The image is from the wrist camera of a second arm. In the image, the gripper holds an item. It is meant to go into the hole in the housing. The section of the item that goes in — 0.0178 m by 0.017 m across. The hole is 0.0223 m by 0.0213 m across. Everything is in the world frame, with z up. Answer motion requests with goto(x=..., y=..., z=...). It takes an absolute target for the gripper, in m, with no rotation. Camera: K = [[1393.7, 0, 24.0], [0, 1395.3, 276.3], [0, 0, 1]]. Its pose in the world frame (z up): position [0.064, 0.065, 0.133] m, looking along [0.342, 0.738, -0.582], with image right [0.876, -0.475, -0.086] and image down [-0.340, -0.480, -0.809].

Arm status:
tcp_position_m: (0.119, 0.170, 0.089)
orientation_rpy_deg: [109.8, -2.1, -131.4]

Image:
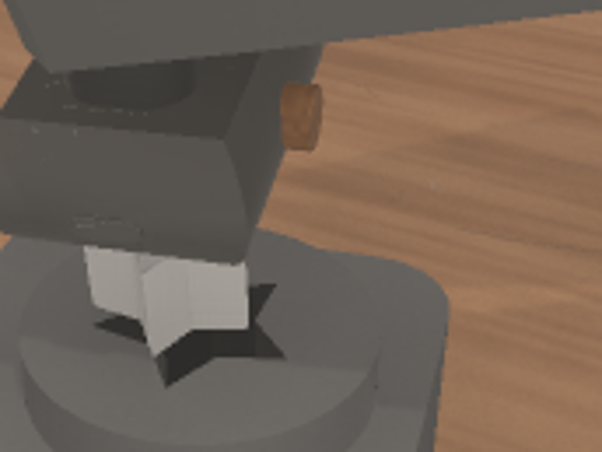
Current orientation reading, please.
[109.8, -2.1, -131.4]
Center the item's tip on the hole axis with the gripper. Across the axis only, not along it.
goto(x=0.120, y=0.168, z=0.089)
